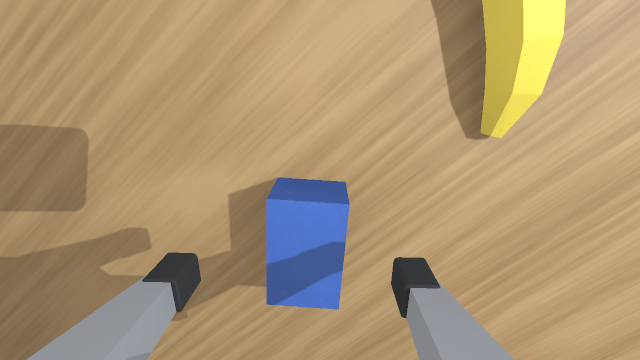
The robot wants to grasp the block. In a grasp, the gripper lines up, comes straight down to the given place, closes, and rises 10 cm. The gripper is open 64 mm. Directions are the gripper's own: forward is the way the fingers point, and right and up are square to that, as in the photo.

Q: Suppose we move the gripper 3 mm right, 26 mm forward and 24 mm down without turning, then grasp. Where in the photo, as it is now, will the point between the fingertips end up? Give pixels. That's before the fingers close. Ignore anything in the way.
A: [308, 277]

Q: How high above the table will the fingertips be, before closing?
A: 23 mm

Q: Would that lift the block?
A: Yes.
